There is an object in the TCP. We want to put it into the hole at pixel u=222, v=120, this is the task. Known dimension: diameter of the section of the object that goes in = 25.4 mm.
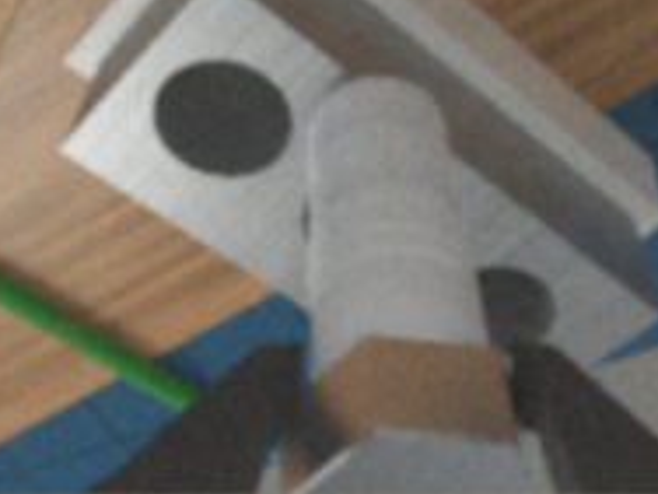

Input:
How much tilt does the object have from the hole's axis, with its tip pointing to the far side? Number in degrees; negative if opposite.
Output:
1
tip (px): (376, 136)
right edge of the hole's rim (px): (293, 131)
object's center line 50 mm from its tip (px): (397, 321)
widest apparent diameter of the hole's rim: 143 px
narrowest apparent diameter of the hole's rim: 116 px
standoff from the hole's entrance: 2 mm
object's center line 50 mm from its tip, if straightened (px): (369, 323)
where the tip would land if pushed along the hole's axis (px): (377, 129)
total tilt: 5°
